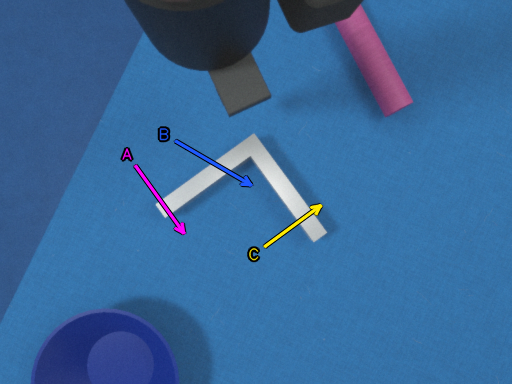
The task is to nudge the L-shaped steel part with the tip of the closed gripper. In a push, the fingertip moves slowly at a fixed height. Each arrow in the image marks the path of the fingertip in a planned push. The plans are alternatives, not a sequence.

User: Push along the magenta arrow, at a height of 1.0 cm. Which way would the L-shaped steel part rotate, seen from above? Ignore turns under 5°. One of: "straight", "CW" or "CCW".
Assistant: CCW

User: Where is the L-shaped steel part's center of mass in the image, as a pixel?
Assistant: (247, 184)

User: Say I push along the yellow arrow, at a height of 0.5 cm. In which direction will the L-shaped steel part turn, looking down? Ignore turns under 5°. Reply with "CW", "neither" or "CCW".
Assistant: CCW
